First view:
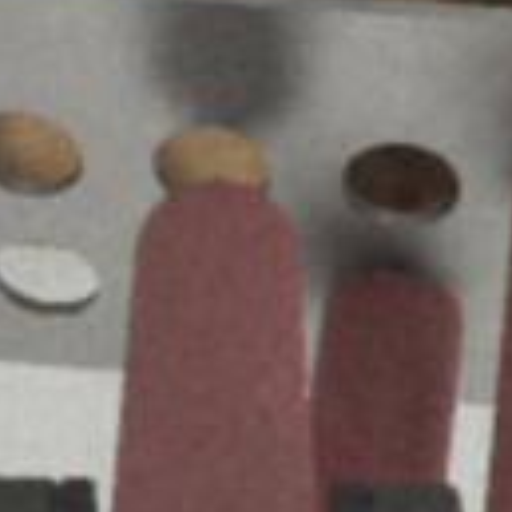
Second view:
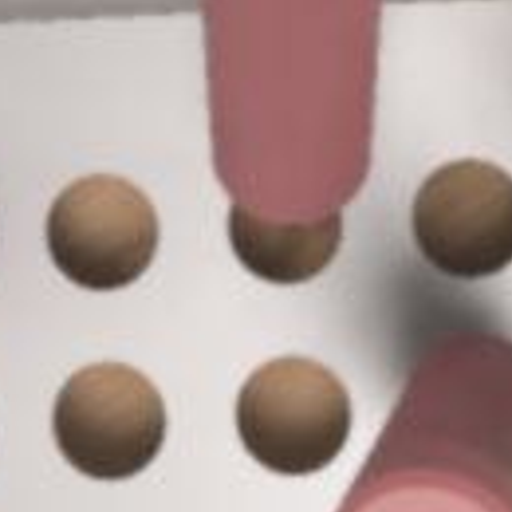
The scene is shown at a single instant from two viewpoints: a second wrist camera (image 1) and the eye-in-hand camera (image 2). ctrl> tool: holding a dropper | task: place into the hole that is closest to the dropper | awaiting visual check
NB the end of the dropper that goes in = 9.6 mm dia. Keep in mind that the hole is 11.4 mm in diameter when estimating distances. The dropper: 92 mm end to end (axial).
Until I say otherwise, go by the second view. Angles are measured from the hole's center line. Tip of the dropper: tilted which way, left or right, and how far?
6° to the left
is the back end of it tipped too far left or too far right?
right
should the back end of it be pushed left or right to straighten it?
left
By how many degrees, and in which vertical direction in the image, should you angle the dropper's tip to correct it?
27° up
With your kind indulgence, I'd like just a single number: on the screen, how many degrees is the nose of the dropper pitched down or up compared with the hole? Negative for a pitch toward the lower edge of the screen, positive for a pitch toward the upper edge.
-27°
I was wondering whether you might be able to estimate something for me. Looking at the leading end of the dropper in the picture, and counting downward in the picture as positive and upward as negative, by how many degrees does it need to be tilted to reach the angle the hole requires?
-27°
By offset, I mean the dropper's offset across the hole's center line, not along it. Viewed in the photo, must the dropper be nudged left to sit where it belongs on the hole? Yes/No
Yes
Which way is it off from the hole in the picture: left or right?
Right
